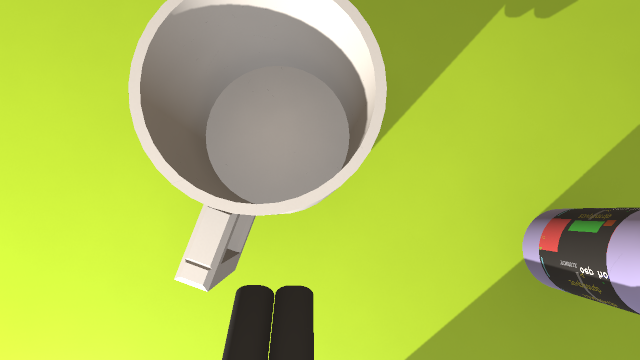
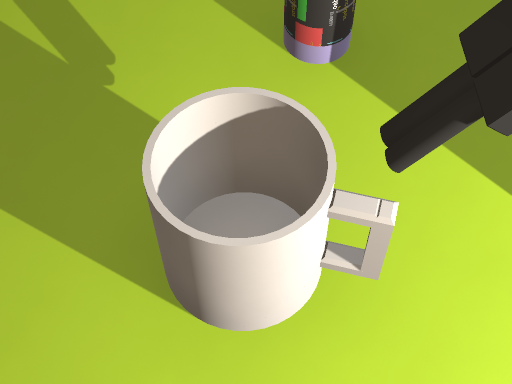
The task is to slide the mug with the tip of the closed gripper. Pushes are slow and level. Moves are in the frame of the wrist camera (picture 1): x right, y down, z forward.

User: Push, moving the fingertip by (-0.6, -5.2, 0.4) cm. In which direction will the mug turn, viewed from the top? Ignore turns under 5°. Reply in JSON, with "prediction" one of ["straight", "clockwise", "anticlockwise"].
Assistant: {"prediction": "straight"}

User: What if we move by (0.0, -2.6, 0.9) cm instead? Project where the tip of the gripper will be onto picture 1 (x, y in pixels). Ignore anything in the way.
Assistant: (278, 210)

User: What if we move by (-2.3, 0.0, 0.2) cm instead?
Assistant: (206, 292)

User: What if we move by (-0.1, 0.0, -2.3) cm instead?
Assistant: (262, 320)

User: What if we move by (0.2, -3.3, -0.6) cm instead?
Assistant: (279, 190)

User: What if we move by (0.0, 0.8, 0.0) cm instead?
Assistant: (274, 321)

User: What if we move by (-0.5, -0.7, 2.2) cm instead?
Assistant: (268, 260)

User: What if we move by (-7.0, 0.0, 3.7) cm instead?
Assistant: (115, 268)
